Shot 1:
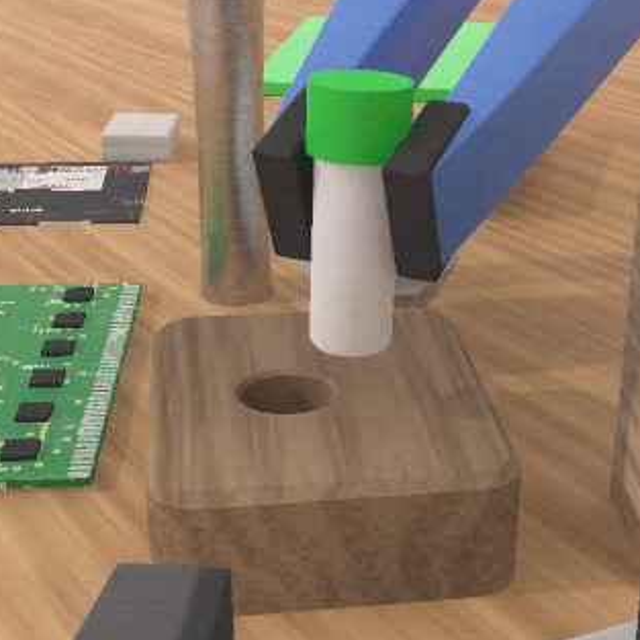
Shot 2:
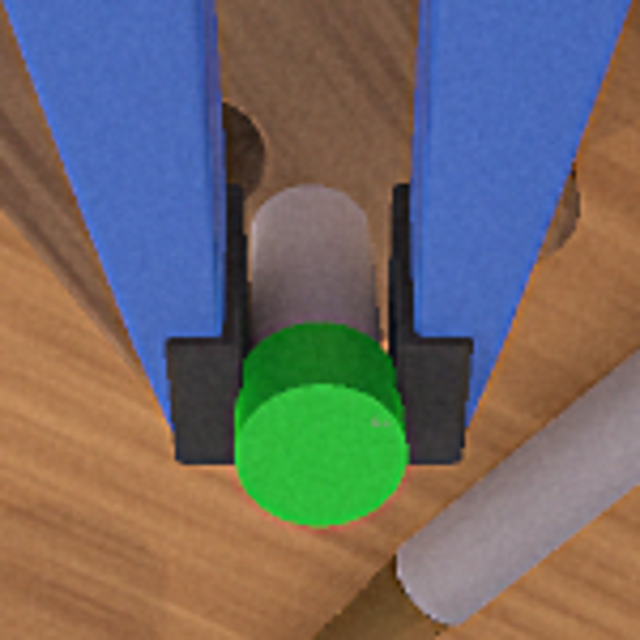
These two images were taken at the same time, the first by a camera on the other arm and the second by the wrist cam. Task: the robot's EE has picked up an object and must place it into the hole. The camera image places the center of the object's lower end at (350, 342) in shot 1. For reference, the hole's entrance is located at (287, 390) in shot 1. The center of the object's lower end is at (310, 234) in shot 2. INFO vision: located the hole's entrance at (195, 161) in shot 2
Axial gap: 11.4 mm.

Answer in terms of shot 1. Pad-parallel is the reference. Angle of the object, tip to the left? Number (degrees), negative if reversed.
1.5
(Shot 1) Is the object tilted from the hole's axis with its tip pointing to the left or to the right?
left
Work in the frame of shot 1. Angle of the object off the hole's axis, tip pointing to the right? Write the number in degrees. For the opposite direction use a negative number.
-2.3
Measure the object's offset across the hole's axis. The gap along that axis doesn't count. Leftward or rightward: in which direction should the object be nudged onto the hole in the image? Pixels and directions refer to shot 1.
Leftward
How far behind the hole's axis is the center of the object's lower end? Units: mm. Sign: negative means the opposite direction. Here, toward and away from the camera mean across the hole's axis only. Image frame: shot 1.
-7
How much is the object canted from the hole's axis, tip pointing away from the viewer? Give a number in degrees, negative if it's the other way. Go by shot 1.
-1.3
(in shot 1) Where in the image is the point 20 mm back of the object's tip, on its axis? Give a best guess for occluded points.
(355, 213)
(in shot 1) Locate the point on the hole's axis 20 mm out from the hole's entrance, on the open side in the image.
(284, 271)
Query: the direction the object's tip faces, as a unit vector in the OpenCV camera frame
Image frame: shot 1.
[-0.06, 0.91, 0.40]
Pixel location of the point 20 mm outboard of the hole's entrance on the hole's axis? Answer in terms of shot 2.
(186, 263)
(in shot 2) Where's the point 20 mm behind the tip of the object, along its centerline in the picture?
(315, 339)
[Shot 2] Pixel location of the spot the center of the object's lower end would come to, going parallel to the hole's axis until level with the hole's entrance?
(310, 177)
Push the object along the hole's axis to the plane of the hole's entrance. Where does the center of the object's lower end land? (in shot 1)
(350, 410)
